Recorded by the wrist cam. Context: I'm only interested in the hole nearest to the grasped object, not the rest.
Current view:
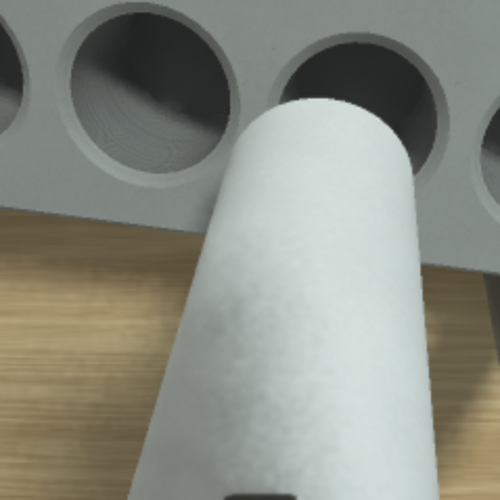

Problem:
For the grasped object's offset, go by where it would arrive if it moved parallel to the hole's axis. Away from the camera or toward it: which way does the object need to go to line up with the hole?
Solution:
toward
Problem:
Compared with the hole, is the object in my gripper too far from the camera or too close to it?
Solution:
It's too far from the camera.
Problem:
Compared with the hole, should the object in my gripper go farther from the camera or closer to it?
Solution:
It should go closer to the camera.
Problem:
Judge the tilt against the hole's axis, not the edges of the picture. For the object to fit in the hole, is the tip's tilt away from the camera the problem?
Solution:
No
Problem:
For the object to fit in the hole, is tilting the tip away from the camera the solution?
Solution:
Yes
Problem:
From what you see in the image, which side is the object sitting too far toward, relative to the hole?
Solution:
The left
